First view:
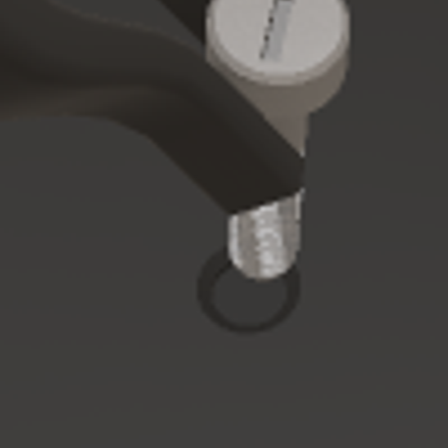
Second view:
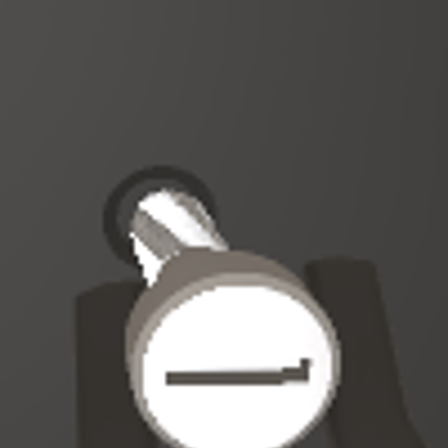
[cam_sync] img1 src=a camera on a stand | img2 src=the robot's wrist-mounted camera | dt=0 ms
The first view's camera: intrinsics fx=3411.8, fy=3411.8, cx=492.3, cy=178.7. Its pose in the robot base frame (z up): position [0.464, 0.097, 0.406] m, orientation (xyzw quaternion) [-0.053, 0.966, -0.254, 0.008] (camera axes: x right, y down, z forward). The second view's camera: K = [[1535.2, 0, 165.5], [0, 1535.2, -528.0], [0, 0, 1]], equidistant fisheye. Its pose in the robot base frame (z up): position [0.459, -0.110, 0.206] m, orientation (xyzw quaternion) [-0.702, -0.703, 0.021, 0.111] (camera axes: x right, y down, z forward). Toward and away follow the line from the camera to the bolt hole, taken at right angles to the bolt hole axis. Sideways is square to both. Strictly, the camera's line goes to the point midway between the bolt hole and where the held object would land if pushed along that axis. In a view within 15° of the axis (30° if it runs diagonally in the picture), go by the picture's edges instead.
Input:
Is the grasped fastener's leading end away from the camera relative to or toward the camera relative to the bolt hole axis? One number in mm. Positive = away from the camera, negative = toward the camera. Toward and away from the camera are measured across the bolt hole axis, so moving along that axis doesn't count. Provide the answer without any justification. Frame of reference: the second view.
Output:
-2.0
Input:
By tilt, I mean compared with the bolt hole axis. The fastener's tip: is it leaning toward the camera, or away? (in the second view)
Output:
away
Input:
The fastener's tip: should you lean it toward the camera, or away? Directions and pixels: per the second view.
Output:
toward
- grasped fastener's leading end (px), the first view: (262, 252)
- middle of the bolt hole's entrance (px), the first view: (248, 287)
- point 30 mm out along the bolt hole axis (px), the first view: (235, 163)
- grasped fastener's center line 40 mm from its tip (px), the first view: (275, 70)
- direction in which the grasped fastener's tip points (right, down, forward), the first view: [-0.09, 0.51, 0.86]
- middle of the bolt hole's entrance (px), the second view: (160, 220)
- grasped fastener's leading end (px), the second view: (169, 226)
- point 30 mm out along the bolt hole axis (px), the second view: (201, 313)
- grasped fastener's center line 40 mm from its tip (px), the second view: (220, 334)
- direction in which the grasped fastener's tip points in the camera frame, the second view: [-0.10, 0.26, 0.96]
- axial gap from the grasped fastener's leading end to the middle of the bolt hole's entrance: 9.1 mm
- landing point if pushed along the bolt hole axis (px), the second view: (158, 202)
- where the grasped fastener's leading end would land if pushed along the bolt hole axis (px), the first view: (266, 287)
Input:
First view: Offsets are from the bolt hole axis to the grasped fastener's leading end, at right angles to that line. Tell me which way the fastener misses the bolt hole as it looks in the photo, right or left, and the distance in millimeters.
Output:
Right, 2.1 millimeters
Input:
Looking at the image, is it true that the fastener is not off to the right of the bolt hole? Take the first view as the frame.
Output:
No
